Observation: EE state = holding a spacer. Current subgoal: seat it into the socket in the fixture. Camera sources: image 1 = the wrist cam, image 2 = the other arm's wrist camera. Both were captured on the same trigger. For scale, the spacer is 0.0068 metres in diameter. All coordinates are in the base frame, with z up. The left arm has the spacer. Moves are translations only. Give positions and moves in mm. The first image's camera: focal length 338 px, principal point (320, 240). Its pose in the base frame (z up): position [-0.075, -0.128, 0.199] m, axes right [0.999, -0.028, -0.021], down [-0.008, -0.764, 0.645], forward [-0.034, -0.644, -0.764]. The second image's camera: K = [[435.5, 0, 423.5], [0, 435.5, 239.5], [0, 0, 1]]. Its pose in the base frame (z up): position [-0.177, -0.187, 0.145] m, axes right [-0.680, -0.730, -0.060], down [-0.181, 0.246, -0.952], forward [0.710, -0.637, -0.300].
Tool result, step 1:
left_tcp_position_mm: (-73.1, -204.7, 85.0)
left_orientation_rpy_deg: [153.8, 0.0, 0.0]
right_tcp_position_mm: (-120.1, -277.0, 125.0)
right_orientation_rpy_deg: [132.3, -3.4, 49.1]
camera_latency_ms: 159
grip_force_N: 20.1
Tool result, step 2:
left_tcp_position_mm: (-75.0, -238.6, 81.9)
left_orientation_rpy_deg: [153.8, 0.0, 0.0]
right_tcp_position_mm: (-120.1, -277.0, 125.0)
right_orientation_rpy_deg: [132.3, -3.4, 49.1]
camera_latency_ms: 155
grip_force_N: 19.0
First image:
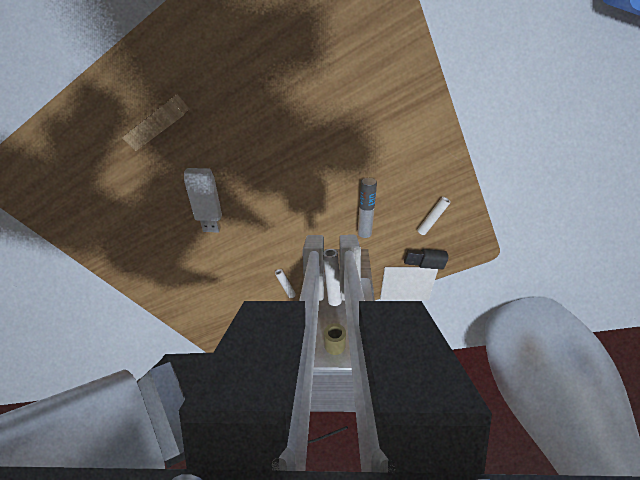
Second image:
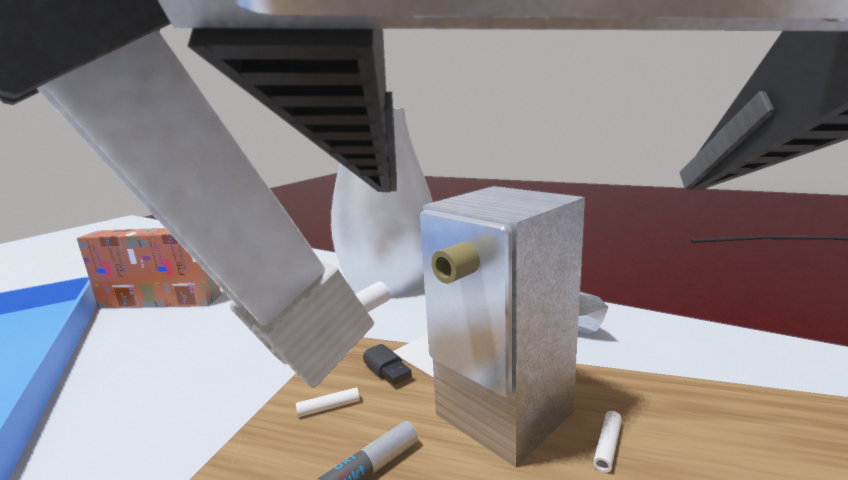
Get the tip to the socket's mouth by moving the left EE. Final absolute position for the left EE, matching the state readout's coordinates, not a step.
(-75.0, -265.9, 81.7)
